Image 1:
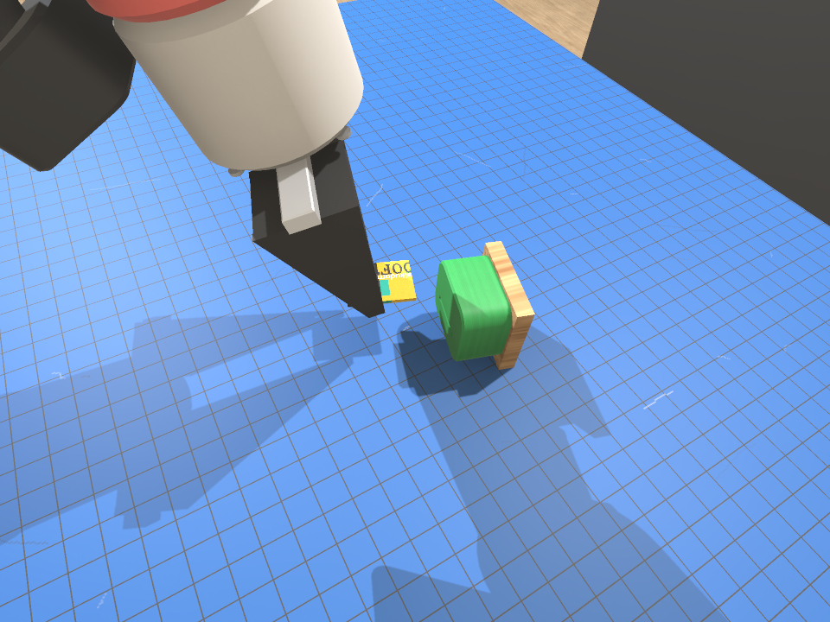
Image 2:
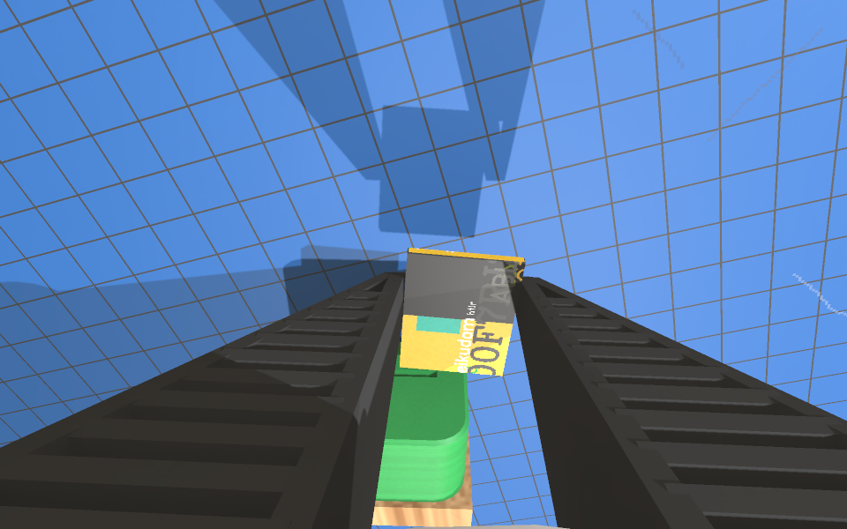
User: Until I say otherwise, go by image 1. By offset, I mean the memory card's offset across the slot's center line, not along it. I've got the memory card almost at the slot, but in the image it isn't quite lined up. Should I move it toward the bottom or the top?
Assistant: bottom
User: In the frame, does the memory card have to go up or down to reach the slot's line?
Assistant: It has to go down in the frame.
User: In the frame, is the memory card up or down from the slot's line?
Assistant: It's up from the line in the frame.
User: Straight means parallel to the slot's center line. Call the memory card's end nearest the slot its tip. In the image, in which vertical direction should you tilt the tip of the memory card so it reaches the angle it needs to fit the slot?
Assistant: Up
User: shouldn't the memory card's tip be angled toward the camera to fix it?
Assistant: no
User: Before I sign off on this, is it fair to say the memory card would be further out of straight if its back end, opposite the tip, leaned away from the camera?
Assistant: Yes
